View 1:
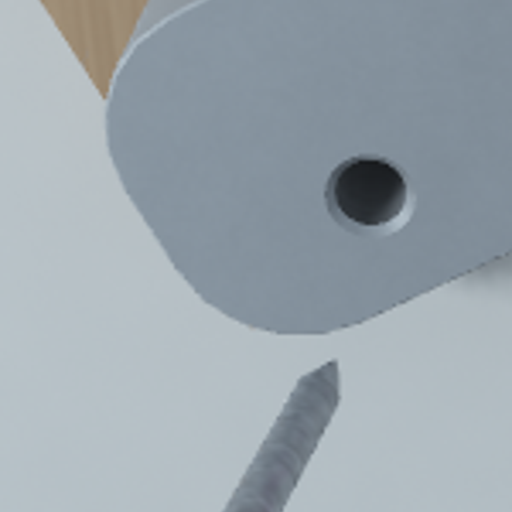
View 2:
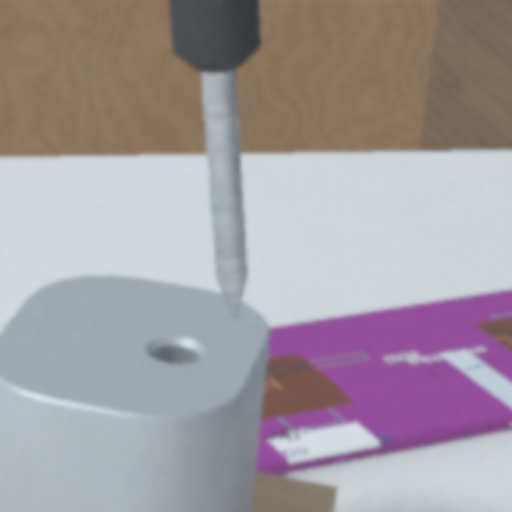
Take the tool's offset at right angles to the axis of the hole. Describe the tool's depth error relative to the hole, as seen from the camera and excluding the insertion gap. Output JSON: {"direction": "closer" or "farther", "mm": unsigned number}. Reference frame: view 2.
{"direction": "closer", "mm": 8.9}

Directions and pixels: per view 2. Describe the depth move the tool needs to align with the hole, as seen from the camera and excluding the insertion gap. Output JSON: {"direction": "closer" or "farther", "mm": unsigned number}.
{"direction": "farther", "mm": 8.9}

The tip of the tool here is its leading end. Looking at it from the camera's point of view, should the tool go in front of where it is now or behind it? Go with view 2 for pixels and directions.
behind

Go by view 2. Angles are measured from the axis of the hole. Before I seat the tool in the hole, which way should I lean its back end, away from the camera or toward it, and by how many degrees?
Away from the camera, by 5 degrees.

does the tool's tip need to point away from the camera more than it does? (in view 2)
no

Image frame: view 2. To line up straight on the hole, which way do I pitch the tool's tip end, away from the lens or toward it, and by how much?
Toward the lens, 5°

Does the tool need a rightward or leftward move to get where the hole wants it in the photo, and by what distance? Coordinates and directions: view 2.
Leftward, 6.8 mm

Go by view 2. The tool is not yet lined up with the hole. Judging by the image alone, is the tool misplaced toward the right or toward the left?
Toward the right

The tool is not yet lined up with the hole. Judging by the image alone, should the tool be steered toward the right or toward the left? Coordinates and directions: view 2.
Toward the left

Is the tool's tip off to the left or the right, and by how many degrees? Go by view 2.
The right, 8°
